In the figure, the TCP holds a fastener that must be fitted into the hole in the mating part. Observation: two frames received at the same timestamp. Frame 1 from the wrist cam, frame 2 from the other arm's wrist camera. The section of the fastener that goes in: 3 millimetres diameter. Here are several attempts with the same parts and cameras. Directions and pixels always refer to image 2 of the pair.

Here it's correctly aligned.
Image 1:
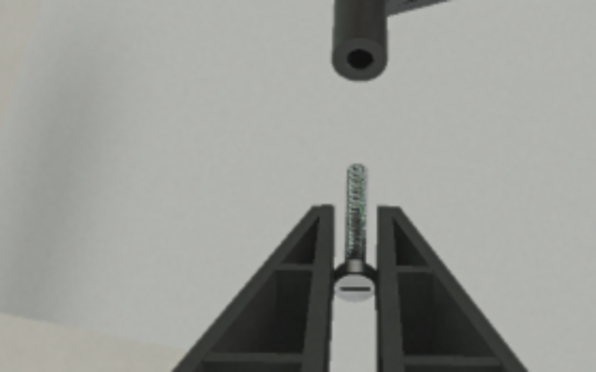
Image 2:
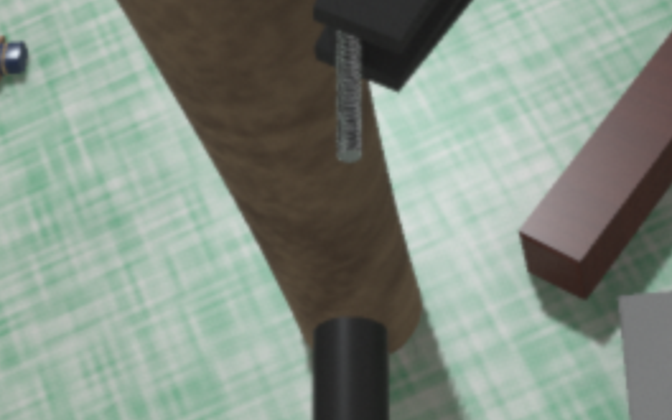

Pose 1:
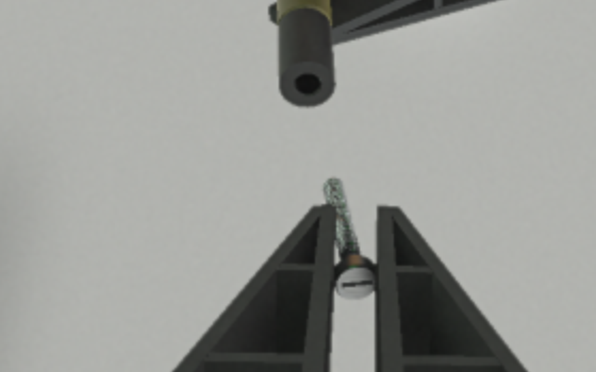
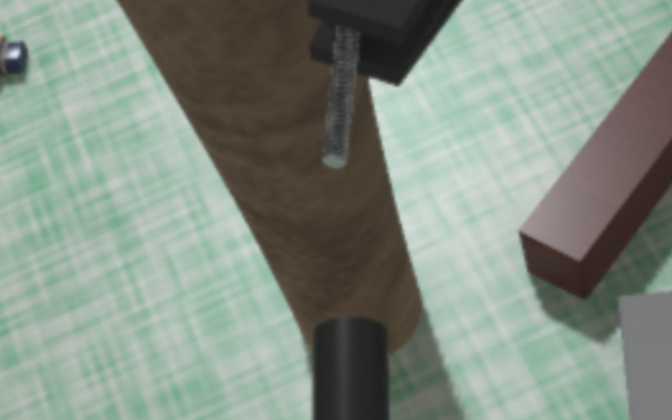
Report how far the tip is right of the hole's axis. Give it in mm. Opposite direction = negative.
-1.8

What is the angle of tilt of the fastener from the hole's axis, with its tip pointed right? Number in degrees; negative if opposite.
-5

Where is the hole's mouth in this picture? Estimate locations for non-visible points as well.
(350, 334)

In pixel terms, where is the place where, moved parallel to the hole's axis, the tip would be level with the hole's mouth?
(334, 322)

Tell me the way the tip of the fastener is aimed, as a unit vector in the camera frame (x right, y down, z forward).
[-0.09, 0.90, -0.43]

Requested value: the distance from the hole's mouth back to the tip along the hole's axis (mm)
21.3 mm

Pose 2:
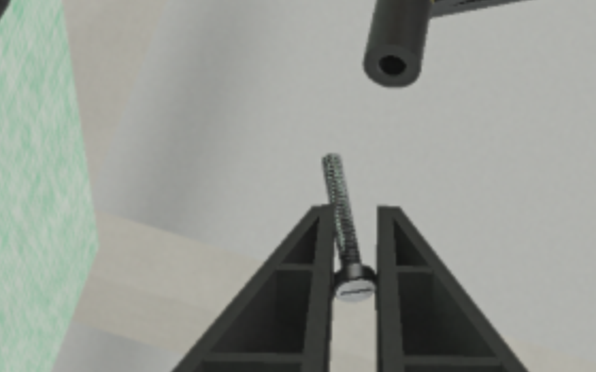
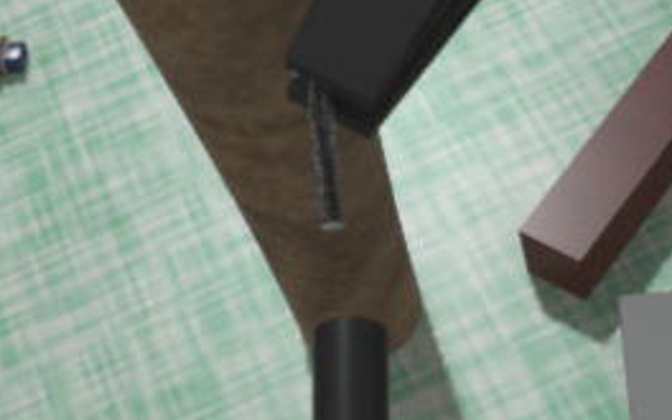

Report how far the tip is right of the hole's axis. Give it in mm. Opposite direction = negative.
-2.0

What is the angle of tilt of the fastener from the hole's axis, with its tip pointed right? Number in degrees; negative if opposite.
6

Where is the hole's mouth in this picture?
(350, 334)

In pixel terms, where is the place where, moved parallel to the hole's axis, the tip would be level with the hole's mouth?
(333, 357)

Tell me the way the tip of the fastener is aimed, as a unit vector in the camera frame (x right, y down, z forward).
[0.10, 0.97, -0.24]

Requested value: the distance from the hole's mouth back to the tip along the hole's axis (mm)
17.8 mm

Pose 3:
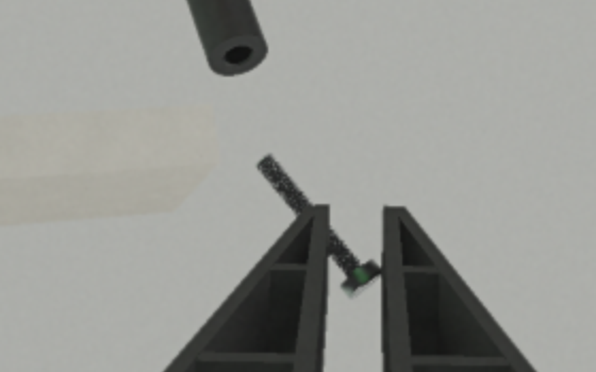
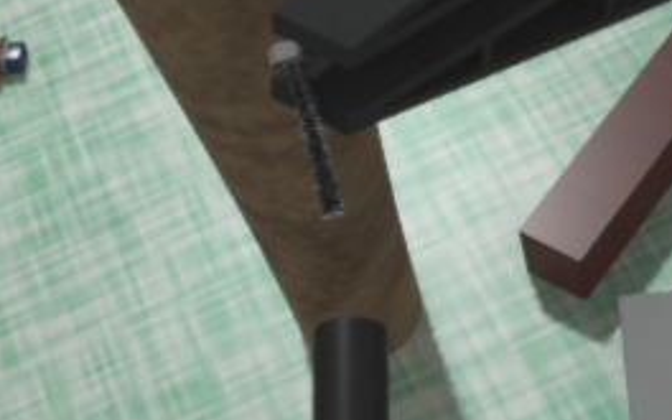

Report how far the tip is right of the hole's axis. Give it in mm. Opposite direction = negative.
-1.9

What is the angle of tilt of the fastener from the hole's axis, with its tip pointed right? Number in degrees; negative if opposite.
14

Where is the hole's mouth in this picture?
(350, 334)

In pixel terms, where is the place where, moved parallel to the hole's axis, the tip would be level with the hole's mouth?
(334, 338)

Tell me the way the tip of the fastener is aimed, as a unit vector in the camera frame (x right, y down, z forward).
[0.25, 0.96, -0.13]

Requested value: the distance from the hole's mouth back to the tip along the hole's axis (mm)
16.4 mm

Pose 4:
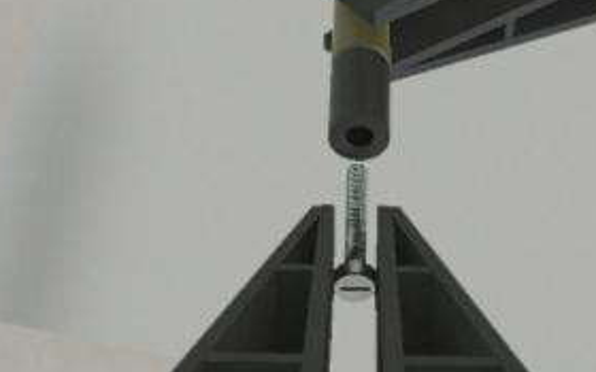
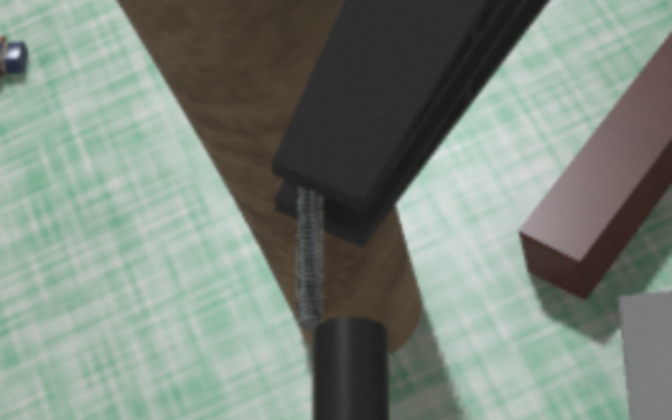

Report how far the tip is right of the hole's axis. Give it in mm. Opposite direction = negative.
-4.8

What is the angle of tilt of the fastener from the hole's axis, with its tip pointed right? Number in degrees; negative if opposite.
0

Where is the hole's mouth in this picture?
(350, 334)

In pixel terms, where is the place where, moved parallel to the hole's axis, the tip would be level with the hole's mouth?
(308, 334)

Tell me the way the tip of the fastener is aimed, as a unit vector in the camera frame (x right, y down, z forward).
[0.00, 0.85, -0.52]

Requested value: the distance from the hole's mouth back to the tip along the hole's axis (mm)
1.3 mm
